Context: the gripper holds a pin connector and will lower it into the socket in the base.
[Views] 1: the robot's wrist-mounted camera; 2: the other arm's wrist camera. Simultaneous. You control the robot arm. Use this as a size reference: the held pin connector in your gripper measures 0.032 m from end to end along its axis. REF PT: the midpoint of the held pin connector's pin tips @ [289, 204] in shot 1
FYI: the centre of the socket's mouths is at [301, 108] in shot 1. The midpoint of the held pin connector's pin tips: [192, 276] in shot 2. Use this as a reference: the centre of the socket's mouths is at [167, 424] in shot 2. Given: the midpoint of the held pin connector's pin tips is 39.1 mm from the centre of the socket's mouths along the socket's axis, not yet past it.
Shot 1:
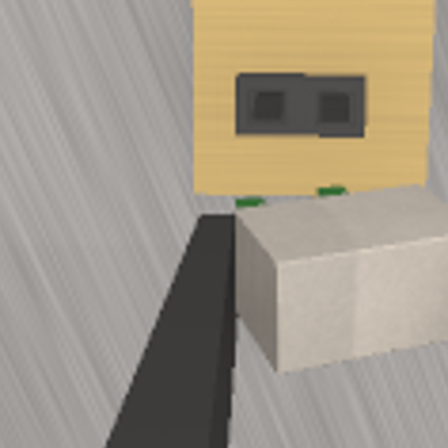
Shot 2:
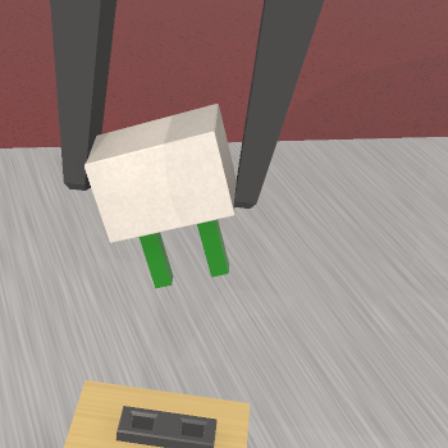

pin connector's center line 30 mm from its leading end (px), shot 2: [153, 143]
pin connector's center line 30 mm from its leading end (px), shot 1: [375, 294]
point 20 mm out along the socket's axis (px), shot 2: [177, 352]
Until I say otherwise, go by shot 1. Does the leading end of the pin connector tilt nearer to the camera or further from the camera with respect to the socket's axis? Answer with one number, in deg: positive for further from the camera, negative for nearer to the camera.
6
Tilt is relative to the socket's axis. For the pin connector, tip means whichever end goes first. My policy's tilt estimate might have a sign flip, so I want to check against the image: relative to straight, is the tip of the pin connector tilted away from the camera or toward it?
The tip is tilted away from the camera.
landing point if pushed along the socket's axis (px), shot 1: [295, 105]
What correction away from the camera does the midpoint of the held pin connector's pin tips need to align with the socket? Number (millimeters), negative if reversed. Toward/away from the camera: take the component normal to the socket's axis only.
0.6
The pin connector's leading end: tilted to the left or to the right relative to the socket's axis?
left
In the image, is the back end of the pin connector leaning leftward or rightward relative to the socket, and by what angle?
Rightward, 20°
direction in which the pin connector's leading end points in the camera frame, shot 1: [-0.37, -0.18, 0.91]
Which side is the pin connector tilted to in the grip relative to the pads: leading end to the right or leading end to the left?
left
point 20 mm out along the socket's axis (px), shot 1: [298, 154]
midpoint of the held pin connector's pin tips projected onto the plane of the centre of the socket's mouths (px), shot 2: [171, 426]
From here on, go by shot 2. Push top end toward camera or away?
away
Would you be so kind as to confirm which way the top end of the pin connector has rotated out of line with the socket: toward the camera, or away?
Toward
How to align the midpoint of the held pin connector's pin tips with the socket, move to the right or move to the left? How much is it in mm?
left, 0.9 mm
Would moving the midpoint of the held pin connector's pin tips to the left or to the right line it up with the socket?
left
